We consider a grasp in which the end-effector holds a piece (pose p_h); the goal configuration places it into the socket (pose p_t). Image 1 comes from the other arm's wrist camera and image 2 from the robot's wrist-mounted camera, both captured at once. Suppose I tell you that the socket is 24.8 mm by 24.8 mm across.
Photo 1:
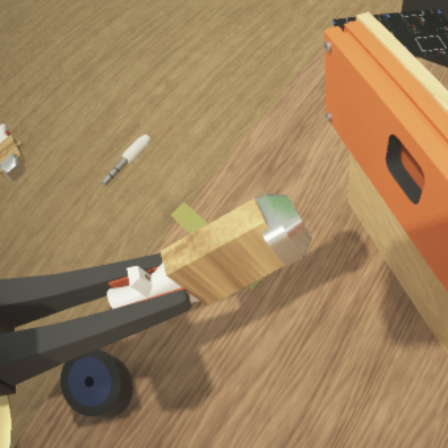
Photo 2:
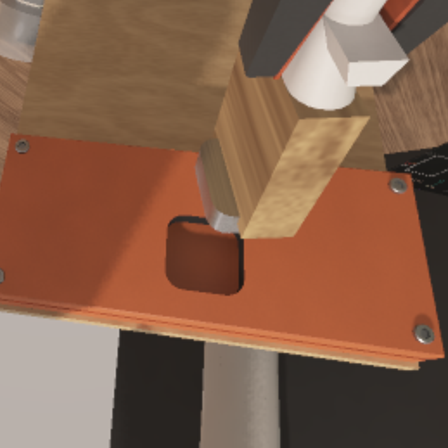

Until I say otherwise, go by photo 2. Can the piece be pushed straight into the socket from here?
No. Swing the piece's tail end 11° toward the bottom of the picture, pivoting on its tip. Turn it 10° clockwise, as seen from its tail end. Then slide it straight in.

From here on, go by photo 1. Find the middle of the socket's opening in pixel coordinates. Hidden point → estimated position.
(403, 170)

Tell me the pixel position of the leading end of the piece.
(300, 217)

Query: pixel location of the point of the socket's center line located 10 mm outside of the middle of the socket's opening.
(382, 180)

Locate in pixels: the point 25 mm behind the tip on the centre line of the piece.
(240, 250)

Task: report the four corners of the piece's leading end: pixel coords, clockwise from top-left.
(286, 192), (298, 213), (314, 240), (301, 221)

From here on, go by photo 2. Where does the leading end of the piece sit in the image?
(239, 205)

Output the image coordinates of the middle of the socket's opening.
(204, 253)

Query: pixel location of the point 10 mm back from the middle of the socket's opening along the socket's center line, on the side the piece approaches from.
(210, 244)

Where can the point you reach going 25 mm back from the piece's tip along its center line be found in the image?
(266, 142)

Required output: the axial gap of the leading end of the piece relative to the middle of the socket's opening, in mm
44.6

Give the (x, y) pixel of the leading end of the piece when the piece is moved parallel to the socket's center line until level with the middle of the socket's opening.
(205, 253)

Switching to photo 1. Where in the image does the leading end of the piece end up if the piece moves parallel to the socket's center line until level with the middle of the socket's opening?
(403, 169)
